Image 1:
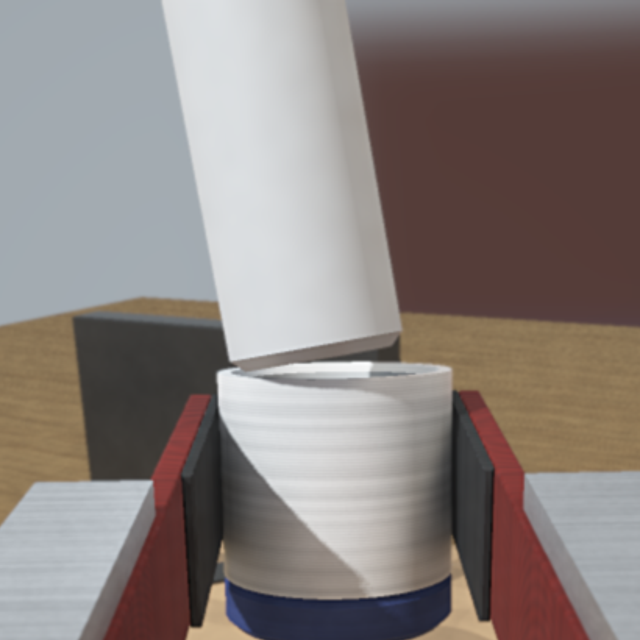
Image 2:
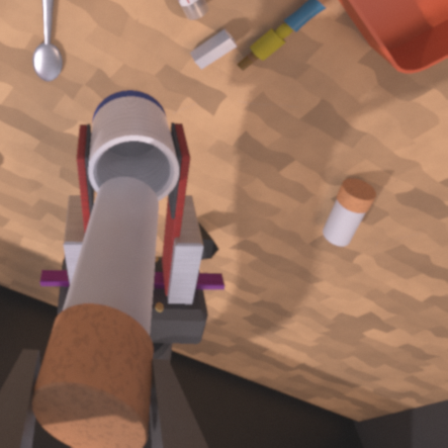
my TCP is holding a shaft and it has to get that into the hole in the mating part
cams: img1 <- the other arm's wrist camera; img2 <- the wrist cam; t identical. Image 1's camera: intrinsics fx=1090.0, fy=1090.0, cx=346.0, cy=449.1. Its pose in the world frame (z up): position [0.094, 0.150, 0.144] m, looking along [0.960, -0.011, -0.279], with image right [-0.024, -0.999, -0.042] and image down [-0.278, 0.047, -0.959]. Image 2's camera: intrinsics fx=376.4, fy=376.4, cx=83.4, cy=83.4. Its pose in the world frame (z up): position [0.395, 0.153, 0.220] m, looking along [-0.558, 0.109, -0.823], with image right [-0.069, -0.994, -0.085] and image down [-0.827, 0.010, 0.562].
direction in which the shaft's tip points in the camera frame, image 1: [0.18, 0.98, 0.10]
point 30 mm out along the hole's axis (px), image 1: [331, 185]
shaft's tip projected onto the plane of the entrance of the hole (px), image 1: [318, 376]
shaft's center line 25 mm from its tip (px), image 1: [289, 196]
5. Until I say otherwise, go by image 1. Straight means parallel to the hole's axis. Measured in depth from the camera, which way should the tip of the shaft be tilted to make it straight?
Away from the camera
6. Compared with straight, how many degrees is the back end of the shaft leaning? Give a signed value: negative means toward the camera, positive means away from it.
+3°
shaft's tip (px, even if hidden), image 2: [127, 199]
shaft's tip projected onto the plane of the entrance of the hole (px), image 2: [127, 194]
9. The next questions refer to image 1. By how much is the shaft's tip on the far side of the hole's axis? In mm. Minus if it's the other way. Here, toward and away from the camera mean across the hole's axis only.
-12
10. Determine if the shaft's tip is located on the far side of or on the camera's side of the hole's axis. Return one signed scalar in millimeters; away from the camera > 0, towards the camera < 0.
-12
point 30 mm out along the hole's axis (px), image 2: [137, 227]
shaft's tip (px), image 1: [318, 358]
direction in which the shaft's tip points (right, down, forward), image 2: [0.23, -0.40, 0.89]
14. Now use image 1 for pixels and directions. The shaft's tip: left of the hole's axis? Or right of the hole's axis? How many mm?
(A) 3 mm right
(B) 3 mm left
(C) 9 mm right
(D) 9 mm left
B
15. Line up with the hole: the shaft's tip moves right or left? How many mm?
3 mm right
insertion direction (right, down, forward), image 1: [0.02, 0.99, 0.14]
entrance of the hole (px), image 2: [133, 173]
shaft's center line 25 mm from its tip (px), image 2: [119, 243]
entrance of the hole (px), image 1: [334, 370]
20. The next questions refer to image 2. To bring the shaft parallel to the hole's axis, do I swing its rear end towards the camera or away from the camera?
away
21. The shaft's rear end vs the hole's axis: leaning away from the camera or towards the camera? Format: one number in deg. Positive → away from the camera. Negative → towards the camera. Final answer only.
-3
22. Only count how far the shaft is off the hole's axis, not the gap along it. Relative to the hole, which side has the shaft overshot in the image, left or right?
Left
